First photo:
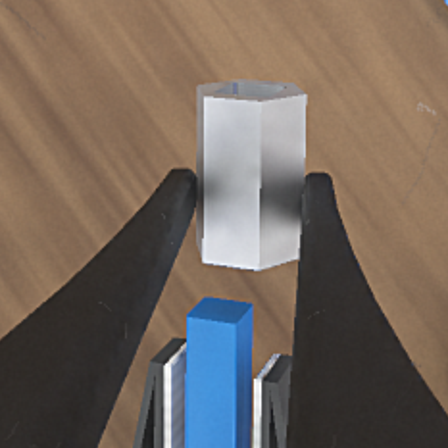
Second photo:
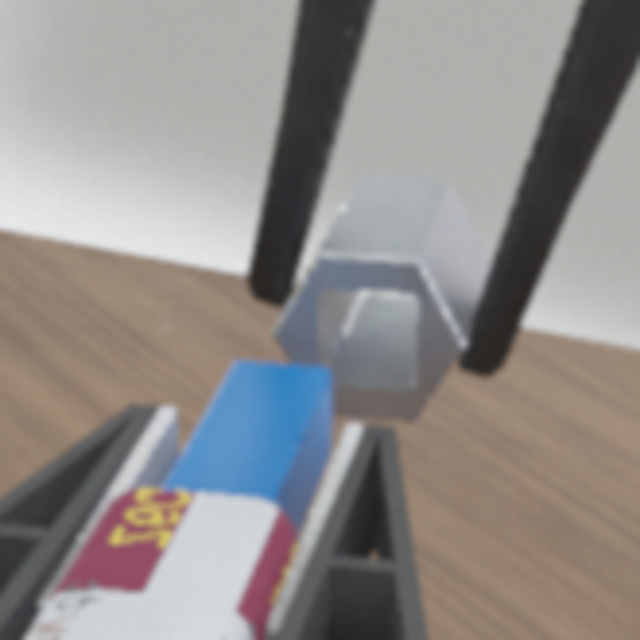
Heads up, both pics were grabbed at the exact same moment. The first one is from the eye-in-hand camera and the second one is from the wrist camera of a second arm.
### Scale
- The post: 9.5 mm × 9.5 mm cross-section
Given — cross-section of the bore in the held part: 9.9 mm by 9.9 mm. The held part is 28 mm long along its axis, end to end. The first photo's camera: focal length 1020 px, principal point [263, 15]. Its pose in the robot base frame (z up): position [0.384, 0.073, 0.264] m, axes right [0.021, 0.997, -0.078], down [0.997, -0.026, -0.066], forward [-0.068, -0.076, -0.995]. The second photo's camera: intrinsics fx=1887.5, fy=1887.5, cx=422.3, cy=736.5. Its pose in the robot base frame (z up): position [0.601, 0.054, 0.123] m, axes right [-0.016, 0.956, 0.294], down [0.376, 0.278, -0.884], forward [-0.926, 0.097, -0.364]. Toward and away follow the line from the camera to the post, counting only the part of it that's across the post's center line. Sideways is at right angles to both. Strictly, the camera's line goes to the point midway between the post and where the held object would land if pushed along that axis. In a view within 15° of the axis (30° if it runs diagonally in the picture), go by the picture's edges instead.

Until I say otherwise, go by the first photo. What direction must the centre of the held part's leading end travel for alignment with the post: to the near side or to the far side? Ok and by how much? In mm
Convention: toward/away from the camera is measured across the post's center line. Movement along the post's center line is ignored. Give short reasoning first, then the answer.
The first photo: leading end at [248, 251], post at [220, 309]
The second photo: leading end at [367, 340], post at [282, 411]
Let g be the gap along the axis, d the offset away from the first photo's camera, and s the offset to the right in the first photo
s ≈ 4.9 mm
In the first photo it looks 9.7 mm out along the axis: 0.92 g + 0.39 d - 0.01 s = 9.7
In the second photo it looks 10.1 mm out along the axis: 0.41 g - 0.91 d + 0.06 s = 10.1
Solving: g = 12.7 mm, d = -5.0 mm
Answer: 5.0 mm to the far side

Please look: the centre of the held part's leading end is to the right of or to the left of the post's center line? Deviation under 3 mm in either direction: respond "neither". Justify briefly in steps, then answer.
Leading end at [248, 251], post at [220, 309]
Gap along the axis ≈ 12.7 mm
Pushed straight on, it lands at [247, 321]
Its miss has a component of 28.0 px right
Scale that way ≈ 5.71 px/mm
Offset = 28.0 / 5.71 = 4.9 mm
Answer: Right

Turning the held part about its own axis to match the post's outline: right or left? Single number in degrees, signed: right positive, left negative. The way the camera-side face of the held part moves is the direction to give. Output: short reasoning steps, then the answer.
Across its leading end, its midline runs from [199, 244] to [299, 258]
Matched to the post, that would run from [198, 244] to [300, 257]
So it's rolled about 1° left
Answer: 1
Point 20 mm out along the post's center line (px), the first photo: [220, 200]
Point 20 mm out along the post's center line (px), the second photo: [316, 339]
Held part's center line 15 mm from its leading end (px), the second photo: [387, 291]
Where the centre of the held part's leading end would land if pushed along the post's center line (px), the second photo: [348, 386]

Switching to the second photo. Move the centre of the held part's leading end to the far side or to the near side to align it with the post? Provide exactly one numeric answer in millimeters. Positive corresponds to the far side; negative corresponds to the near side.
5.2

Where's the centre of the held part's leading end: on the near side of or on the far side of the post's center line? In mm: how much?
5.2 mm to the near side
